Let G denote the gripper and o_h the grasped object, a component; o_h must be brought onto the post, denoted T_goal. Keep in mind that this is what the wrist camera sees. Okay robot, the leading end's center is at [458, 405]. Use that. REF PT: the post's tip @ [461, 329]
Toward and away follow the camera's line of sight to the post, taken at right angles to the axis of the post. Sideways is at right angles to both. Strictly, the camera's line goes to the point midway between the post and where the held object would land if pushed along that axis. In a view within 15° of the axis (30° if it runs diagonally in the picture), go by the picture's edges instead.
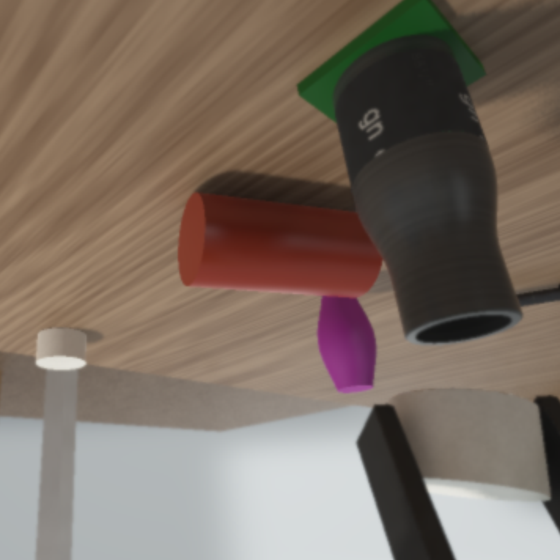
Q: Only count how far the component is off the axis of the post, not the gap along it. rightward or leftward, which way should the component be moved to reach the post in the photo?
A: rightward
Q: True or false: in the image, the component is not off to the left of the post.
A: False
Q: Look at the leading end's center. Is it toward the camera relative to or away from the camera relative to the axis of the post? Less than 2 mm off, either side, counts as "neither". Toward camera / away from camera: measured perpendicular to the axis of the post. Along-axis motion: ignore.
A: away
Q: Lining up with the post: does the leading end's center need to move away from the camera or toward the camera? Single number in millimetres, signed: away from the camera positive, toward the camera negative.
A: -13.7
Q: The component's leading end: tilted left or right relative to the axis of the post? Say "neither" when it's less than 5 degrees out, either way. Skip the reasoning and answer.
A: right
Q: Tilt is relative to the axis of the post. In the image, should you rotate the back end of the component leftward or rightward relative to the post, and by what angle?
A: Rightward, 9.5°
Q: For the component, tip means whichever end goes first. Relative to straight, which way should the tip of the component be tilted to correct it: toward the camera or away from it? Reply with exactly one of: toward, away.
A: toward
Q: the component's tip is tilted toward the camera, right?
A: no
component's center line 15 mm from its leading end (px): [464, 487]
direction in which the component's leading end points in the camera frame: [0.15, -0.91, 0.40]
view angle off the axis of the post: 74.9 degrees
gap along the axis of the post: 11.0 mm
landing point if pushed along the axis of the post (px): [443, 351]
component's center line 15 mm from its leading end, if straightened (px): [480, 488]
